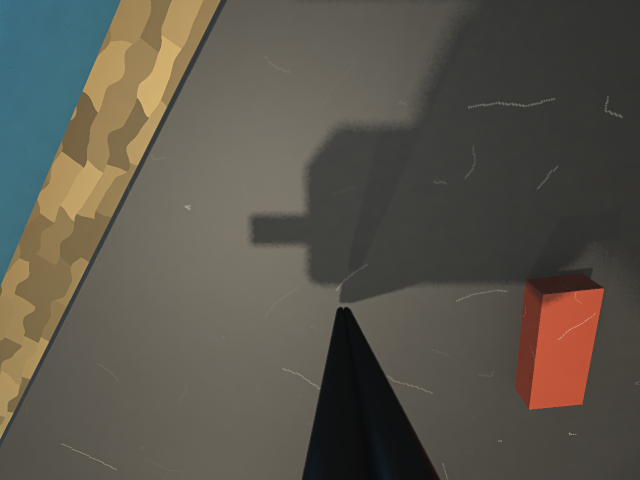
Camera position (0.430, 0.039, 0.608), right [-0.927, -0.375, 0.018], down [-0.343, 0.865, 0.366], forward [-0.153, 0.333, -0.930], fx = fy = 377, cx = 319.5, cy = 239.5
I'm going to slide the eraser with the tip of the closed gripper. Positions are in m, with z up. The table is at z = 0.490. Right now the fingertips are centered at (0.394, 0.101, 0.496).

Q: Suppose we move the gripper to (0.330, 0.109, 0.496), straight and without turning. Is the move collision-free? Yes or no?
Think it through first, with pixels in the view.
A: Path of the gripper's tip: (343, 311) to (488, 381)
Height above the table: 0.006 m to 0.006 m
Nothing is in the way.
Answer: Yes
